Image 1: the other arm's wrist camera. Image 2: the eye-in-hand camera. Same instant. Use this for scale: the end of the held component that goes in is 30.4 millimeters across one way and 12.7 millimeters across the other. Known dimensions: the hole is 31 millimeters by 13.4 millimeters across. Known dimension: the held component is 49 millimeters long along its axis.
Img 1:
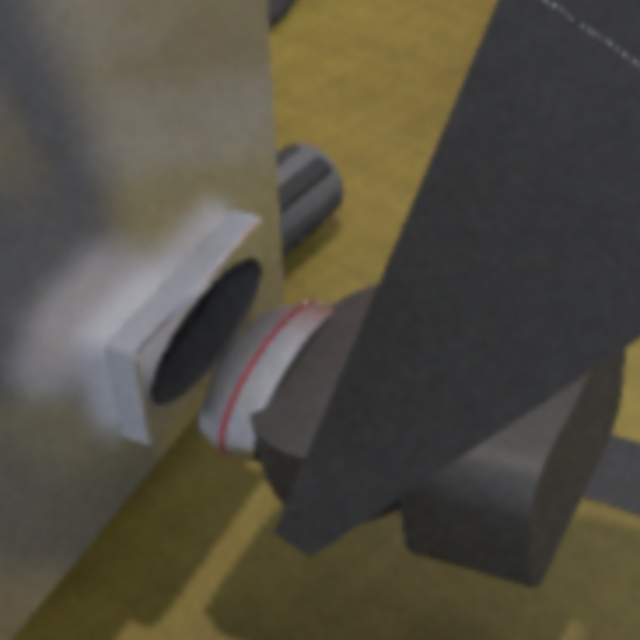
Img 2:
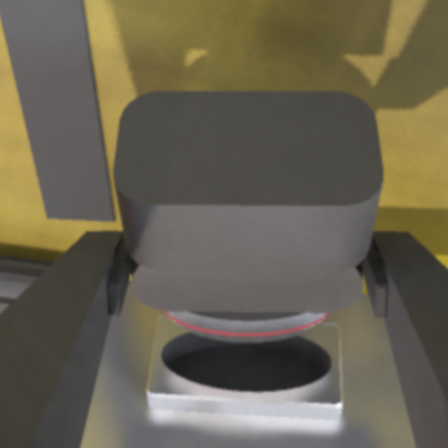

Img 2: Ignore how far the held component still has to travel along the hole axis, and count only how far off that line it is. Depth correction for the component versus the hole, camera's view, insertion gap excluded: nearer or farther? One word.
nearer

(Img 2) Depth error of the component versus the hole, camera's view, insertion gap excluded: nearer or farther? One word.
farther

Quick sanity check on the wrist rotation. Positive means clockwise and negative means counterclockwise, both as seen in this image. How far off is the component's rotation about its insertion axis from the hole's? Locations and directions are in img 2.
-3°

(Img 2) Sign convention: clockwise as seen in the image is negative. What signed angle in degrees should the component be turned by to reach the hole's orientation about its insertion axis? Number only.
-3

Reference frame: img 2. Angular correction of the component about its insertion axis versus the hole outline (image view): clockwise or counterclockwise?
clockwise

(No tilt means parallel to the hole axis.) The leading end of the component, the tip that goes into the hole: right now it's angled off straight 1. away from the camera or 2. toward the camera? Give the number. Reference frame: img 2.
1

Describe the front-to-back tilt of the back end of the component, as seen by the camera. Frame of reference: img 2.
Leaning toward the camera
